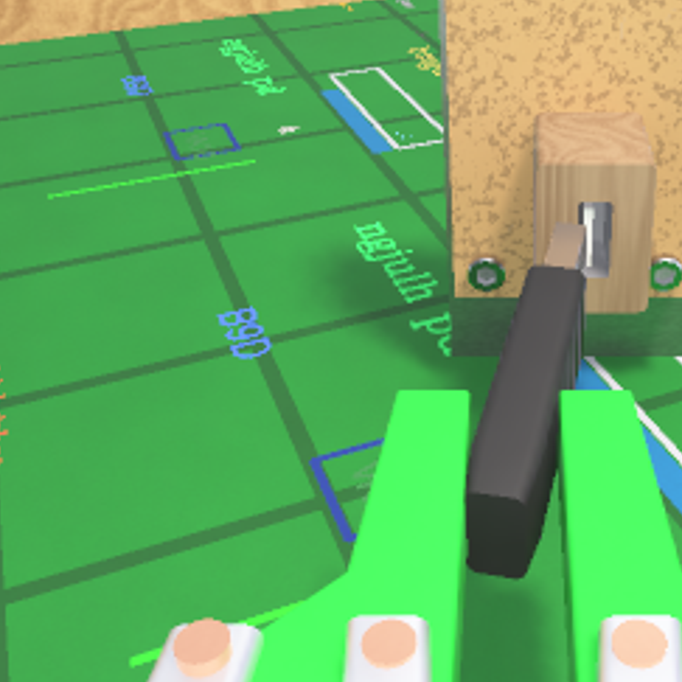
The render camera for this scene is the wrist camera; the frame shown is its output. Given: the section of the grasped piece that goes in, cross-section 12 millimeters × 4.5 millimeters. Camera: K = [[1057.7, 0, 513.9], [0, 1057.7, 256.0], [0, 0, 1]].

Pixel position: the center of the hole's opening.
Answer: [593, 241]

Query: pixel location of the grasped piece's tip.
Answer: [570, 257]

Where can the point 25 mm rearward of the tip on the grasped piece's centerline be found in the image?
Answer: [539, 374]

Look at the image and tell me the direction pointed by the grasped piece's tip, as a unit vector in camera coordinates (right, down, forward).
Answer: [0.20, -0.57, 0.80]

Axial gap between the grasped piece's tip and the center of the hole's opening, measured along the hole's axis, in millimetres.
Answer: 4.0 mm

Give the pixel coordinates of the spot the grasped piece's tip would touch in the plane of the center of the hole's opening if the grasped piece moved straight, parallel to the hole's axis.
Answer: [569, 244]

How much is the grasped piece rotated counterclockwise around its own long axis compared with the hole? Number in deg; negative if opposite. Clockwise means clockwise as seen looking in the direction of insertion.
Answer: 0

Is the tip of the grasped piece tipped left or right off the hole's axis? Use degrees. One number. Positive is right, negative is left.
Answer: 12

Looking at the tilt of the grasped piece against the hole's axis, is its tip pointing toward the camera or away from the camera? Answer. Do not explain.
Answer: toward

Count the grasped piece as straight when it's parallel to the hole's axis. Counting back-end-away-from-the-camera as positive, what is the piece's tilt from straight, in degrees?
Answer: 5 degrees

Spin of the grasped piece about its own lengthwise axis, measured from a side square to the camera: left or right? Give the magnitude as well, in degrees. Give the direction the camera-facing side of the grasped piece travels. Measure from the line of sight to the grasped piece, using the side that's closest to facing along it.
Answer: 11° left

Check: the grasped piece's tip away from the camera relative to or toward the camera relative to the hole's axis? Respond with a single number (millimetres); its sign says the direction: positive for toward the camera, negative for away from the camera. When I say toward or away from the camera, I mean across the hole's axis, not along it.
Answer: 0.0

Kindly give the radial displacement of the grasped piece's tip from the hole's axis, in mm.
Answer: 3.6
